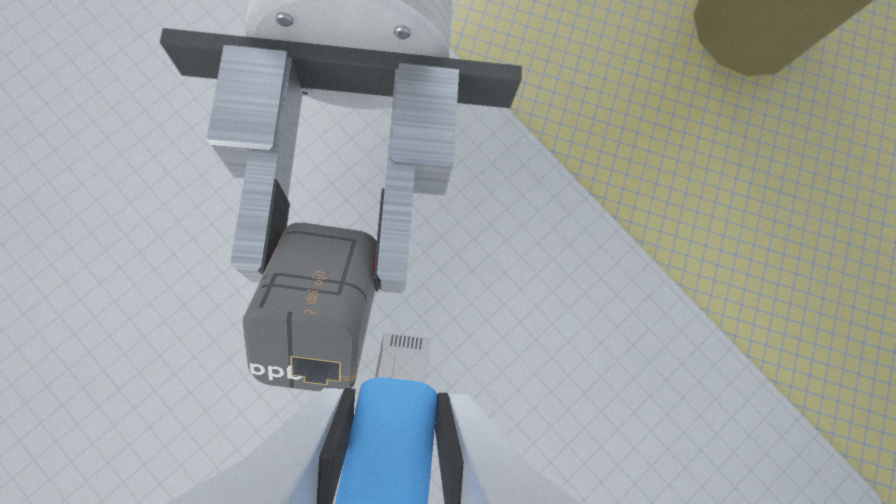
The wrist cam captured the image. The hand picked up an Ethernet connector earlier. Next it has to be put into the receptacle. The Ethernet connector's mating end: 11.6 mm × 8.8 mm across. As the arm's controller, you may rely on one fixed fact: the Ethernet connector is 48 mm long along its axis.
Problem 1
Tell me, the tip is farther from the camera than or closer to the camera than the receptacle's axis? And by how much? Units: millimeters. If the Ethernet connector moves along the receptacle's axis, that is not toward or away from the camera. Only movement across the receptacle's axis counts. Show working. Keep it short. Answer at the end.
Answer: Tip at [406, 343], receptacle at [315, 368]
Gap along the axis ≈ 0.5 mm
Pushed straight in, it lands at [406, 342]
Its miss has a component of 43.6 px closer to the camera
Scale that way ≈ 2.58 px/mm
Offset = 43.6 / 2.58 = 16.9 mm
Answer: 16.9 mm closer
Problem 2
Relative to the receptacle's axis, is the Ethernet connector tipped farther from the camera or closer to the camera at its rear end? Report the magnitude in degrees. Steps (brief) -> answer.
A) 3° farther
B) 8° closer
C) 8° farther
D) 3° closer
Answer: If it were straight, the Ethernet connector would be seen about 48° from end-on
It's seen about 51° from end-on
Its rear end leans 51 - 48 = 3° farther from the camera, so its tip points closer to the camera
Answer: A
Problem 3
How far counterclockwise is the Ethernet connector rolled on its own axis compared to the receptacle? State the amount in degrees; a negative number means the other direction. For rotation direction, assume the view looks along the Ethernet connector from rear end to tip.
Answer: 3
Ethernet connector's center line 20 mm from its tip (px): [395, 414]
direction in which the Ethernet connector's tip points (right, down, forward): [0.06, -0.66, 0.75]
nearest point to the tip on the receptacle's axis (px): [315, 370]
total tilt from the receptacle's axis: 3°
